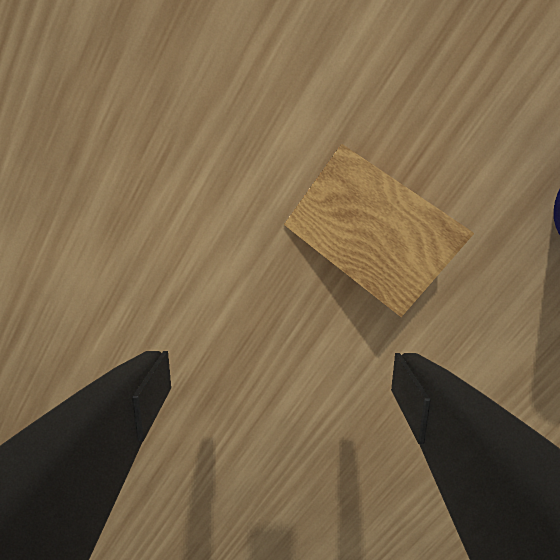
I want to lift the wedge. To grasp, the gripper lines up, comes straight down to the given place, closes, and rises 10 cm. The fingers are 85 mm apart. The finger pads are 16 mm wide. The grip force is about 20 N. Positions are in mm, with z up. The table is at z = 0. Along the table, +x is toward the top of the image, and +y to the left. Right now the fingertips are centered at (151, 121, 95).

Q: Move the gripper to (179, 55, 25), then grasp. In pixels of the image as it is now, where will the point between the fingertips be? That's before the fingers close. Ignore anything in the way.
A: (403, 259)

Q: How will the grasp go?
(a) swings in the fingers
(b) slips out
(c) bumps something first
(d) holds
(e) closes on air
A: b
